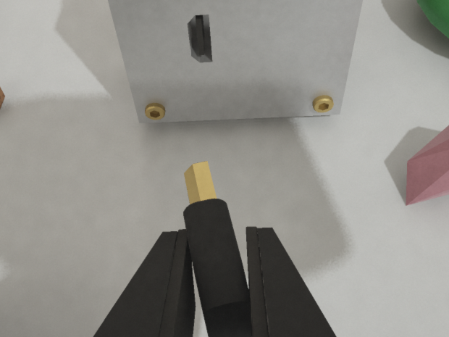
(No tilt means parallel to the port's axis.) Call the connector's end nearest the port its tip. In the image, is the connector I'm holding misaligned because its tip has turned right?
No
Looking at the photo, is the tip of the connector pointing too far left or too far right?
It's pointing too far left.
